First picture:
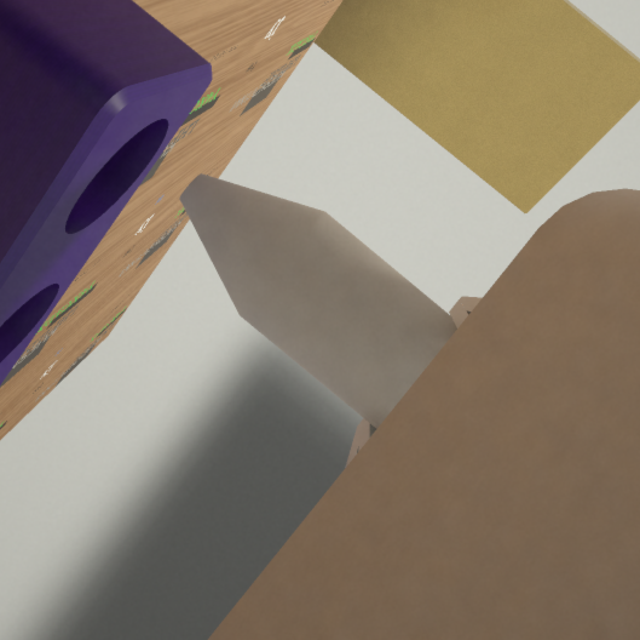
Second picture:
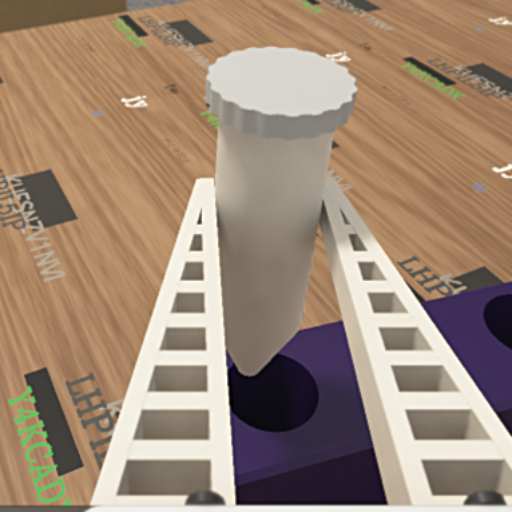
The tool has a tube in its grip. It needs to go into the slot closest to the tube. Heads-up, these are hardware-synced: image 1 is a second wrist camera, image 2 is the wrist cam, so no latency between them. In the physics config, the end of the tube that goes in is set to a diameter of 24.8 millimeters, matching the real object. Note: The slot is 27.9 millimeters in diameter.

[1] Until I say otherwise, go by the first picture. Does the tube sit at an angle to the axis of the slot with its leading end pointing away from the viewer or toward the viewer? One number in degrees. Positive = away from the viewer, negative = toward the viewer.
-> 0
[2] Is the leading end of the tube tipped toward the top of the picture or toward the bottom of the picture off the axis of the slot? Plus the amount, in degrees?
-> Up, 1°
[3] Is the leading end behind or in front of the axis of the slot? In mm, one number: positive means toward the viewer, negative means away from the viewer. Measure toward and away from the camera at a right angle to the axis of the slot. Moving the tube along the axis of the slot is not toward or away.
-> +2.9
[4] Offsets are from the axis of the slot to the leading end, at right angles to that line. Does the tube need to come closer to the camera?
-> No.
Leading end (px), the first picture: (190, 186)
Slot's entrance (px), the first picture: (119, 176)
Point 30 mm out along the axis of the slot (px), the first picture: (243, 276)
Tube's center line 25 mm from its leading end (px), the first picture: (293, 271)
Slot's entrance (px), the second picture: (270, 389)
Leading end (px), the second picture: (248, 366)
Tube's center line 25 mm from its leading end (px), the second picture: (255, 303)
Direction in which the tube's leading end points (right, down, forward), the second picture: [-0.02, 0.83, 0.56]
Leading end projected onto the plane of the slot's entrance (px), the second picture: (246, 394)
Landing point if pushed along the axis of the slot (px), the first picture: (140, 146)
